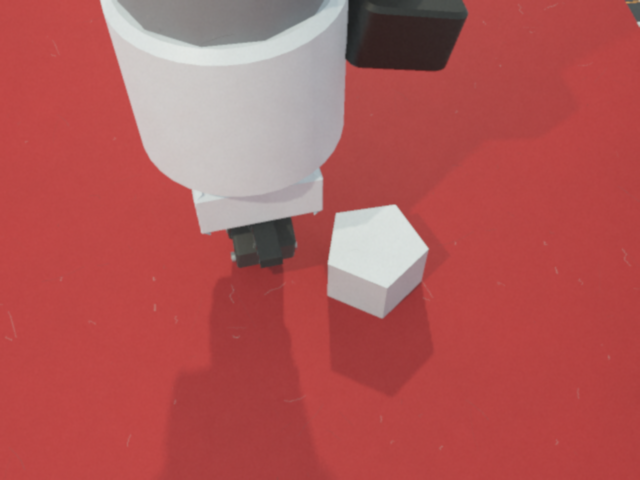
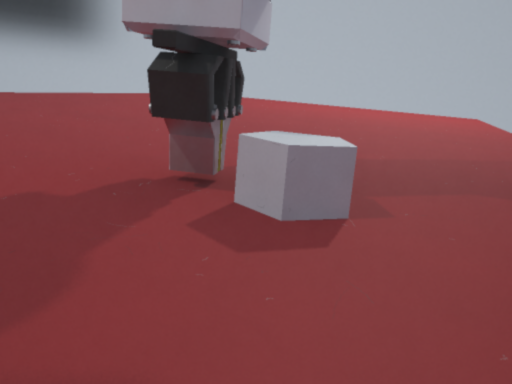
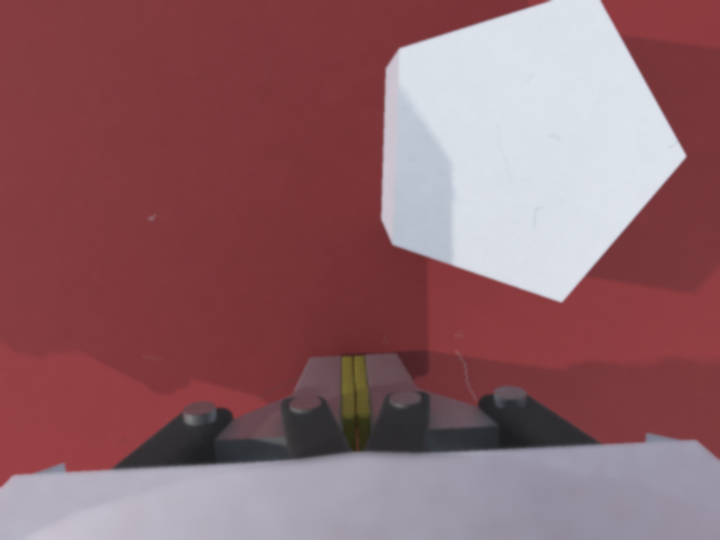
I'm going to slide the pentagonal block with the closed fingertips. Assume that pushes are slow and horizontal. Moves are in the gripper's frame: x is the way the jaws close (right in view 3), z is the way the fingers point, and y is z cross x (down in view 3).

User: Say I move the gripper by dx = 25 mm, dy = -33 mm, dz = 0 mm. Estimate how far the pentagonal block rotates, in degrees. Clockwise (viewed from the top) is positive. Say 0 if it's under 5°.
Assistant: -22
